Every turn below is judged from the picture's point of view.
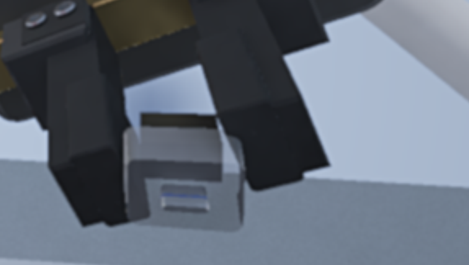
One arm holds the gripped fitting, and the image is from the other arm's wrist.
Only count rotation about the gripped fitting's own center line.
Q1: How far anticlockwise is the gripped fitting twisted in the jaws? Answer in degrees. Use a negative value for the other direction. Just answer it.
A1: -21

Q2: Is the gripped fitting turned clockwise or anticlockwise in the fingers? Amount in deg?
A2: clockwise, 21°
